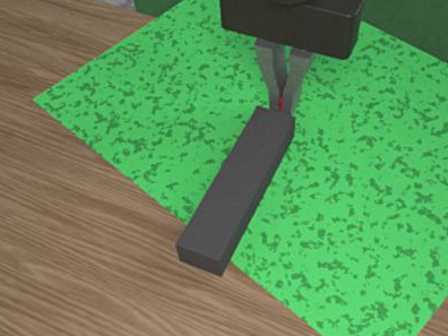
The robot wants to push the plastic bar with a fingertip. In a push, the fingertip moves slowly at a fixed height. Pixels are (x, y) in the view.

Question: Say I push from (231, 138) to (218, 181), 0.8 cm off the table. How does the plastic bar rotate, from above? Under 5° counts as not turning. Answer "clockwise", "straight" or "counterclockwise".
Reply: straight
